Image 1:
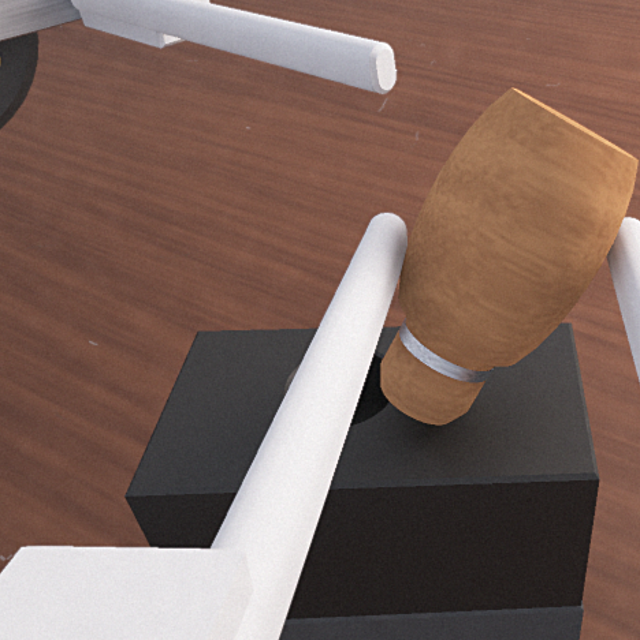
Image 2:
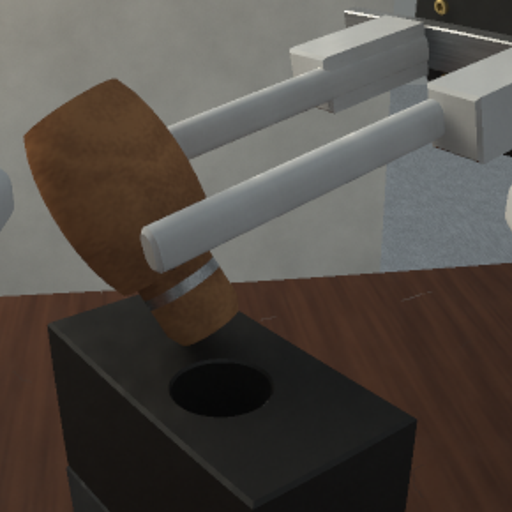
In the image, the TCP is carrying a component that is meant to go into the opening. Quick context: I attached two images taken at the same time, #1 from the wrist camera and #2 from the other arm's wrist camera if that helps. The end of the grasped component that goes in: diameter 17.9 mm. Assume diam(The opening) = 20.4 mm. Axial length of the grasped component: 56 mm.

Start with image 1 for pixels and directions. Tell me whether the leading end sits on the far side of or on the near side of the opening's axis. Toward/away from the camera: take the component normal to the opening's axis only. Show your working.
Image 1: leading end at (417, 398), opening at (341, 384)
Image 2: leading end at (210, 326), opening at (221, 386)
Let g be the gap along the axis, d the offset away from image 1's camera, and s the offset to the right in image 1
s ≈ 13.4 mm
In image 1 it looks -5.3 mm out along the axis: 0.71 g + 0.71 d - 0.05 s = -5.3
In image 2 it looks 13.1 mm out along the axis: 0.83 g - 0.4 d + 0.38 s = 13.1
Solving: g = 4.4 mm, d = -10.9 mm
Answer: Near side

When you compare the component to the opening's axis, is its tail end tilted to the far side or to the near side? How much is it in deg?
Far side, 13 deg

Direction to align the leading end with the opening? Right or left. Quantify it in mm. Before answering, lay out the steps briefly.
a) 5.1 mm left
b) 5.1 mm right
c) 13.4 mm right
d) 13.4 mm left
Leading end at (417, 398), opening at (341, 384)
Gap along the axis ≈ 4.3 mm
Pushed straight in, it lands at (419, 414)
Its miss has a component of 72.5 px right
Scale that way ≈ 5.42 px/mm
Offset = 72.5 / 5.42 = 13.4 mm
Answer: d
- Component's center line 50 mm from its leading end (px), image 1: (556, 157)
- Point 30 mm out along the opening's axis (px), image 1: (319, 259)
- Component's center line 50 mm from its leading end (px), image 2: (85, 132)
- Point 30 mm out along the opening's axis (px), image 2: (218, 251)
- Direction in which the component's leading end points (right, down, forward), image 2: [0.53, 0.84, 0.13]
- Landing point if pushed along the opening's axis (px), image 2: (210, 343)

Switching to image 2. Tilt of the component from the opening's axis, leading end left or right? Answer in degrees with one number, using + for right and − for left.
31

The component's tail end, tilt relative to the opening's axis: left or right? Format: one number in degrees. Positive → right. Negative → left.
-31
